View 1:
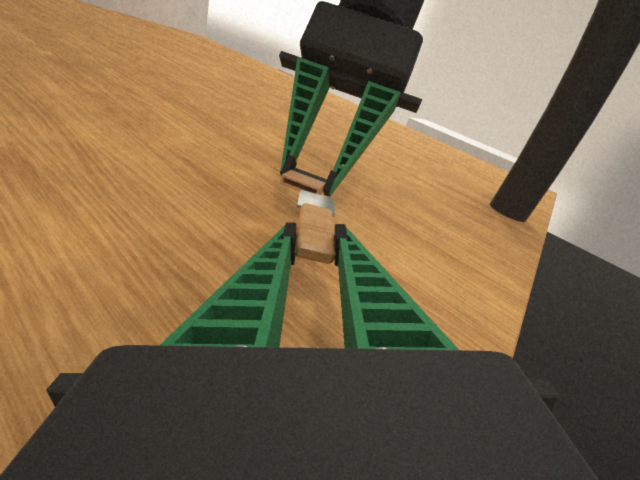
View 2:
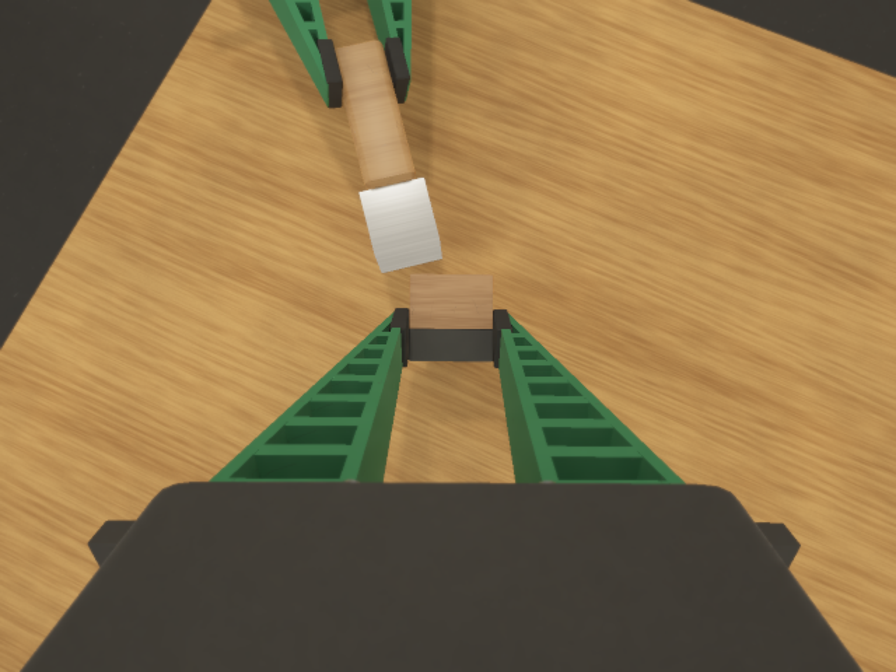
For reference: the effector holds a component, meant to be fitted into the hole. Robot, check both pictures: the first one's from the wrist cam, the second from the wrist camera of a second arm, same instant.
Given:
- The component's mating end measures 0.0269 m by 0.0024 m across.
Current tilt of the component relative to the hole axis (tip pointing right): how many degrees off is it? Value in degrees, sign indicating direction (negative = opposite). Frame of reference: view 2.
+15
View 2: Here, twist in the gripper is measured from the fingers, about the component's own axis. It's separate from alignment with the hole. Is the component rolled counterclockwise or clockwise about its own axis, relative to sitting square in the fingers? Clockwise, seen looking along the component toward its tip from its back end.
clockwise
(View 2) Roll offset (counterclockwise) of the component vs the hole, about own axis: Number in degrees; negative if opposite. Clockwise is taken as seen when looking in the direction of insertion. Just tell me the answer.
+2
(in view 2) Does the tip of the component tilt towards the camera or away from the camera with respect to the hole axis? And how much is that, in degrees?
1° towards
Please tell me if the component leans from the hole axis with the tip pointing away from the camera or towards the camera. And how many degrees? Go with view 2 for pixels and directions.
1° towards
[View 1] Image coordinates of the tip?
[316, 194]
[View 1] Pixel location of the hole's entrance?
[299, 186]
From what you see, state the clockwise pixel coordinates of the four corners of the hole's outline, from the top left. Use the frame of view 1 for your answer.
[283, 177], [316, 190], [315, 194], [282, 182]
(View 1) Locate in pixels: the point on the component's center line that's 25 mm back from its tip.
[316, 206]
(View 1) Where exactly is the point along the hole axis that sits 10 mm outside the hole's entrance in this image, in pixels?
[295, 188]
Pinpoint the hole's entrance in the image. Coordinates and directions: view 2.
[451, 276]
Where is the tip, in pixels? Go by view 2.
[412, 266]
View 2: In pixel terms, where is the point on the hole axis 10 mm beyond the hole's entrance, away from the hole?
[451, 251]
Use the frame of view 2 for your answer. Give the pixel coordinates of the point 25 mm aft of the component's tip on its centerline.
[397, 207]
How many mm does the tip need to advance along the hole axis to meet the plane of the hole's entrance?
3.9 mm
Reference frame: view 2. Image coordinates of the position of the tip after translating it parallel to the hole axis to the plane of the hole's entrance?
[412, 275]
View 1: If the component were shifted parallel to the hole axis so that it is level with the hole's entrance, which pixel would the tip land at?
[317, 193]
